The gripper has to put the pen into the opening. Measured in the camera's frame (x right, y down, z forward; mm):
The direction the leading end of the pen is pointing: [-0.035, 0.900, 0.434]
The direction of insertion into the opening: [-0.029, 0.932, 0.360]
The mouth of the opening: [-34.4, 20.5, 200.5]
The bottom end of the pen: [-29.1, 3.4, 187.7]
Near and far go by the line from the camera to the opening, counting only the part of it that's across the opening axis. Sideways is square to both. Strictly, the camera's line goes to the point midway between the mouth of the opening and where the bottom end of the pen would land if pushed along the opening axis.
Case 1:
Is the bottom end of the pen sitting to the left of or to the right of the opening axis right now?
right
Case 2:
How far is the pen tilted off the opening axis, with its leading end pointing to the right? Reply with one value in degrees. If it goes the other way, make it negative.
0
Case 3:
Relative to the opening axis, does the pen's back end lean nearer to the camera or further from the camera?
nearer
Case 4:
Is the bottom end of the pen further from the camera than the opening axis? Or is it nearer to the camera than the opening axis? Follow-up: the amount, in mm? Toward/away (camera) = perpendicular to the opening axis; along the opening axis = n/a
6.6 mm nearer
